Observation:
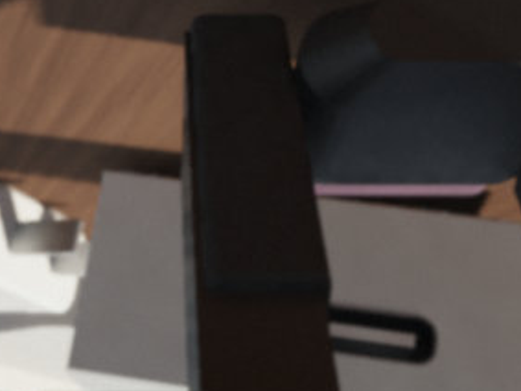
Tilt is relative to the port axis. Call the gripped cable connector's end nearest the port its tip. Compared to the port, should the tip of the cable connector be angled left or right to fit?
Right.
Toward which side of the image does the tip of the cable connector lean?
Left
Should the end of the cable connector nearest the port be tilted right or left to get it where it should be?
right
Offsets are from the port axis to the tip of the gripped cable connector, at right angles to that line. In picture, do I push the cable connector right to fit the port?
No
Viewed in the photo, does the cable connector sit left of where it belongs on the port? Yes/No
No
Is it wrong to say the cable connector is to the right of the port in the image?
No
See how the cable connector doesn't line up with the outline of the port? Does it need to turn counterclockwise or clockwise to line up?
clockwise
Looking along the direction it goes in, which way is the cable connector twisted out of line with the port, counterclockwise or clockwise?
It's twisted 9.4° counterclockwise out of line.
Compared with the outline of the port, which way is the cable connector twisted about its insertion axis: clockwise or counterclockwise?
It's twisted counterclockwise.
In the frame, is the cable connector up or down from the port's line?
It's up from the line in the frame.
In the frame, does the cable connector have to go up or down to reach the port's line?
It has to go down in the frame.
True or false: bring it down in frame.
True
